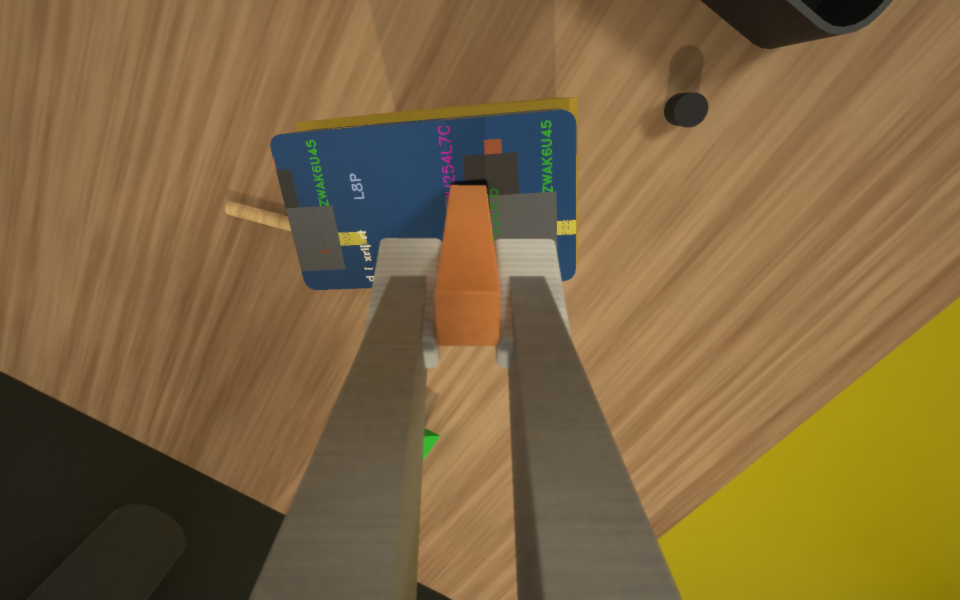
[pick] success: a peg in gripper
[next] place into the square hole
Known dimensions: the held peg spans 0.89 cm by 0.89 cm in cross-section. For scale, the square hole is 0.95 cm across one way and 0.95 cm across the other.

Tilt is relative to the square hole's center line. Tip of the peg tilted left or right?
Left

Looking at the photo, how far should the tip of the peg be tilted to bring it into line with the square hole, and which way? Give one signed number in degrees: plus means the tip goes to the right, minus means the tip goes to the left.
7°

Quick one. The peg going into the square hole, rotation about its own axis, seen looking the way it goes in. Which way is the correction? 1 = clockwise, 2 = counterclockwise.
2

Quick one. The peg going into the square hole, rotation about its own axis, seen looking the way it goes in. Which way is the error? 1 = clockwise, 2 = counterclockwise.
1

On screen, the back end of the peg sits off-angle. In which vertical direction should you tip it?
Up

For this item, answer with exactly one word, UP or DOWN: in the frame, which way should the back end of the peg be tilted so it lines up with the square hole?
UP
